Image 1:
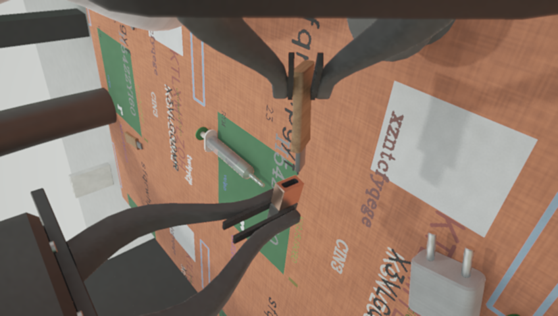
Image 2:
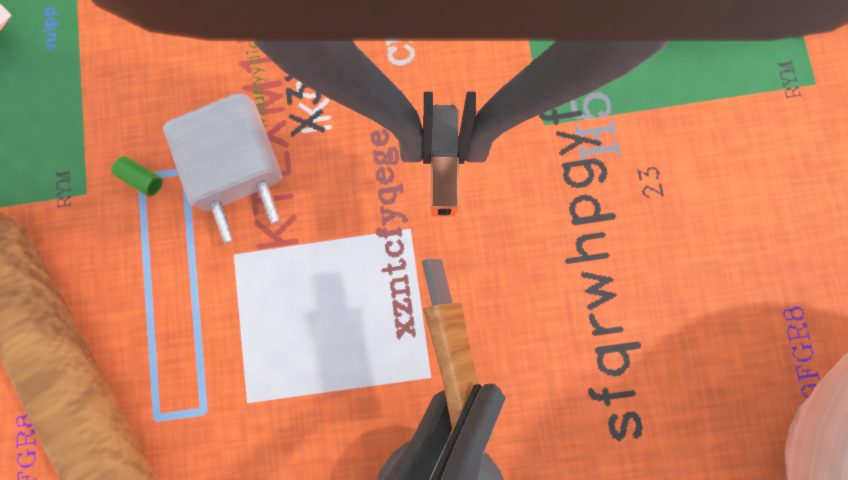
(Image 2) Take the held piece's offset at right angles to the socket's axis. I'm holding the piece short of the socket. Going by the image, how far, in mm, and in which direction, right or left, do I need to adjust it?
4 mm, right
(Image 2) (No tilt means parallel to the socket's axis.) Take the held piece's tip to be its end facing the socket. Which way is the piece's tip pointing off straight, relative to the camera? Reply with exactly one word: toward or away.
away
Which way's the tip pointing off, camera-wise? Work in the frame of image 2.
Away from the camera.
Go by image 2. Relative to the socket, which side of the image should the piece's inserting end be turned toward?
Right
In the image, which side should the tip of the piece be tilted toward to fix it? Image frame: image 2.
Right
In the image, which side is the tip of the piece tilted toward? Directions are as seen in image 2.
Left
